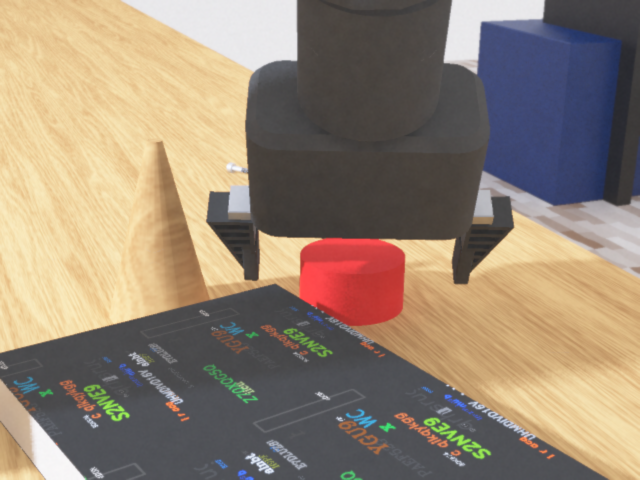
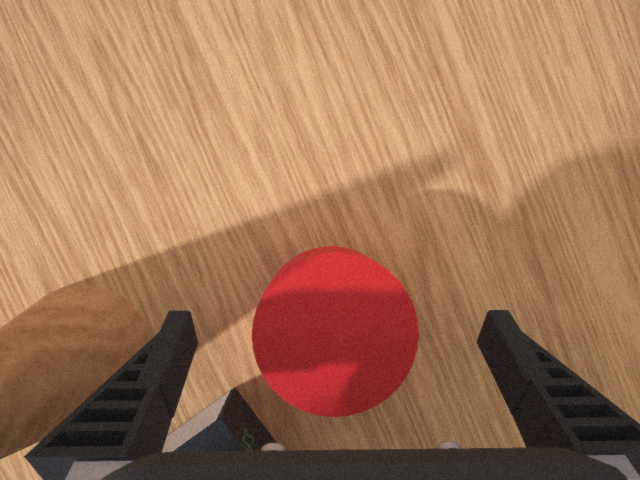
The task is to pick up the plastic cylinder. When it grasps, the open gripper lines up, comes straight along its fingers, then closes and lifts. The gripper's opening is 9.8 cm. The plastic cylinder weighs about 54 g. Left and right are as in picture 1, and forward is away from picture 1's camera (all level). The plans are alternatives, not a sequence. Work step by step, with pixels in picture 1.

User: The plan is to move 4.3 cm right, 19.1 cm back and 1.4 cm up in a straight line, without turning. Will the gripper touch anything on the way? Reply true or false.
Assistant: Path of the gripper's tip: (355, 270) to (513, 453)
Height above the table: 1.8 cm to 3.3 cm
After 2.4 cm, a finger hits the book at (264, 287).
Answer: true

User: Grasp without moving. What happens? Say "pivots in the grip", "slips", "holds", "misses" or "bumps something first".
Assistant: Open fingertips: (259, 268) and (452, 272)
Their height above the table: 1.8 cm
Way in: clear.
The fingers overlap it by 1.4 cm from their tips.
Width at the pads: 5.2 cm
Once gripped, the pads press on it head-on.
Weight: about 54 g
Center of mass: (352, 279)
The pads can hold that.
Answer: holds
